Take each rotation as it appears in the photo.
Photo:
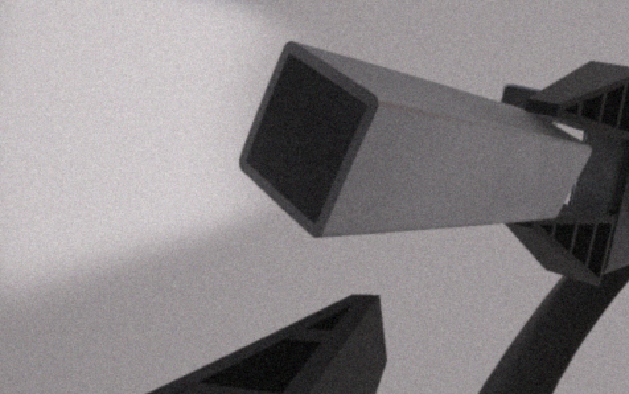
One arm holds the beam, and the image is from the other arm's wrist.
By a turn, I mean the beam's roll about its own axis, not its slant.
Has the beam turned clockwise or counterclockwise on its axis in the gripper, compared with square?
clockwise
